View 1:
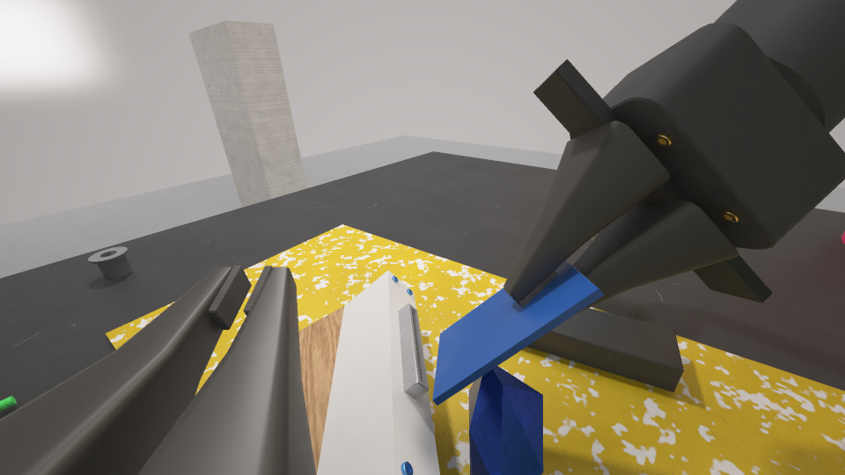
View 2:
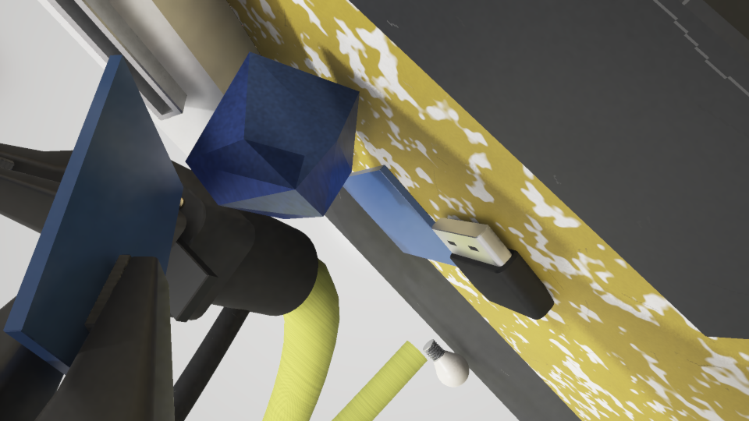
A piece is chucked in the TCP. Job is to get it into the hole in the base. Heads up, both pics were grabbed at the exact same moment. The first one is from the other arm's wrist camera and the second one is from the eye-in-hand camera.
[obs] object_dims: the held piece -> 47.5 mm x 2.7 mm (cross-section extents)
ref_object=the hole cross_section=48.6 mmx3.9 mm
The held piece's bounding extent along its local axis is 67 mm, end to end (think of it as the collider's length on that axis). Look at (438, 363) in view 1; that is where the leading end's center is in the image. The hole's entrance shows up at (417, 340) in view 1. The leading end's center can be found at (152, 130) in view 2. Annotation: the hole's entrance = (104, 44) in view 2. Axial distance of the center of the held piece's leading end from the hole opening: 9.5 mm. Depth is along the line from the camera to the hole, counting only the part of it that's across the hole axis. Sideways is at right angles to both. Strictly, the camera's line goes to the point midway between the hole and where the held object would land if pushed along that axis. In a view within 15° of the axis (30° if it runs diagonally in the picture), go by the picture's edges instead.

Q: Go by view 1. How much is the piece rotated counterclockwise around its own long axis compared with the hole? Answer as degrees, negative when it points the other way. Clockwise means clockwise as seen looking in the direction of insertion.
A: -19

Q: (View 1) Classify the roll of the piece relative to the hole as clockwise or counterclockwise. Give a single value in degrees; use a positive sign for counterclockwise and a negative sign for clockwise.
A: -19

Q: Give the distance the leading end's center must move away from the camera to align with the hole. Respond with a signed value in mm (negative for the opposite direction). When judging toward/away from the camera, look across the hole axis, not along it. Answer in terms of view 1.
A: 16.3

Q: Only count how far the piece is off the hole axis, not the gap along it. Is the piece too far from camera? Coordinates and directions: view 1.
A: No
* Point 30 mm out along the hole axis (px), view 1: (466, 305)
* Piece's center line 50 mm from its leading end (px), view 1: (537, 294)
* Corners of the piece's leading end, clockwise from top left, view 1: (439, 333), (443, 337), (436, 406), (431, 400)
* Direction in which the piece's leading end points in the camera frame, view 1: [-0.75, 0.62, 0.22]
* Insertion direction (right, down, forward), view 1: [-0.75, 0.62, 0.22]
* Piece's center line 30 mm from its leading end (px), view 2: (127, 221)
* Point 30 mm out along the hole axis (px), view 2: (69, 130)
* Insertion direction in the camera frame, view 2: [-0.07, -0.80, 0.60]
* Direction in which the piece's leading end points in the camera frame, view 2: [-0.07, -0.80, 0.60]
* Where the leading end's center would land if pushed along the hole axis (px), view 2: (158, 105)
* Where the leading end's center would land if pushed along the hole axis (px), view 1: (421, 375)
